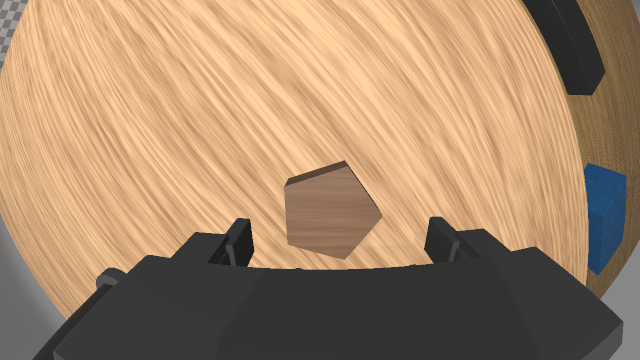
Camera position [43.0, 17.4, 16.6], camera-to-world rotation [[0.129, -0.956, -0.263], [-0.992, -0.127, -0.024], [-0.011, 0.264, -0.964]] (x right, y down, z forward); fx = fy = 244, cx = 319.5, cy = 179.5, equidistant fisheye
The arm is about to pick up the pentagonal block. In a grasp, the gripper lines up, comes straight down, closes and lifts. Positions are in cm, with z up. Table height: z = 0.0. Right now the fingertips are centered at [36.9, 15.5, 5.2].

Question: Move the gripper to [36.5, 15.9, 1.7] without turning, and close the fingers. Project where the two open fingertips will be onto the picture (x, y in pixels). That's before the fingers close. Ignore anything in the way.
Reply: [261, 216] and [401, 215]

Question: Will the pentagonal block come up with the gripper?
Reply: Yes.
